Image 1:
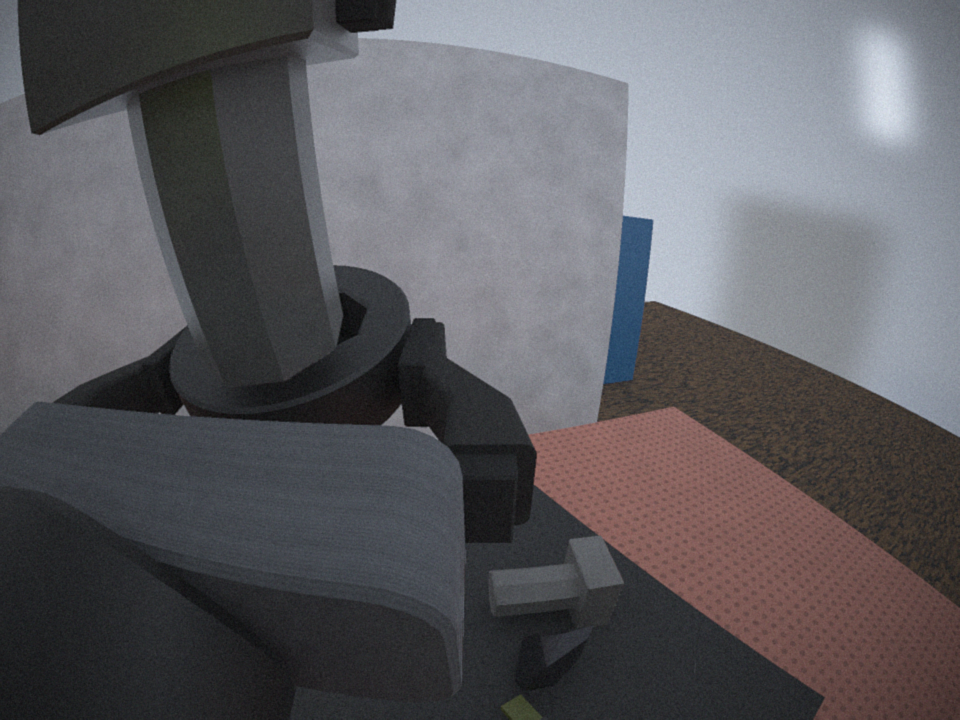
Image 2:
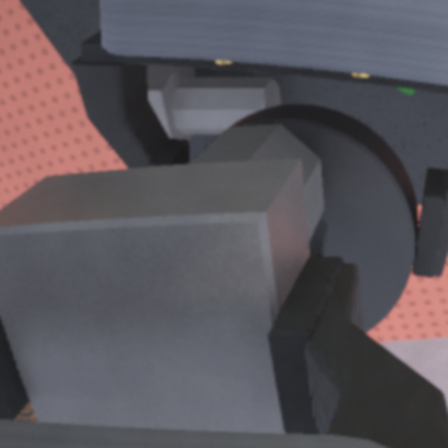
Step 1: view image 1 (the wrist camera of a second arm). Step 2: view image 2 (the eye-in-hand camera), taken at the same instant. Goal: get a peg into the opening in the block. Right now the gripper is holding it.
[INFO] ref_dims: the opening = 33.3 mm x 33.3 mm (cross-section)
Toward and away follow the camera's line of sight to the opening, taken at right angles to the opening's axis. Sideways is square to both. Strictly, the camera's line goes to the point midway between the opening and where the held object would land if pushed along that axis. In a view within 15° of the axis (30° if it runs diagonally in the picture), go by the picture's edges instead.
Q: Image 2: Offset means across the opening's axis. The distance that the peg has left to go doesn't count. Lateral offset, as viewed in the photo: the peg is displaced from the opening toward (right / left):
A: Right
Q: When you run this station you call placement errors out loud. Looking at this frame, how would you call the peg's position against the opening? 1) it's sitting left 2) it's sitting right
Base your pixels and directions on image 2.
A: 2
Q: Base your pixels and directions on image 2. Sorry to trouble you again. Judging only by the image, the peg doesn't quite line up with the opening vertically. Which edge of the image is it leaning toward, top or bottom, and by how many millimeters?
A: Top, 18.5 mm
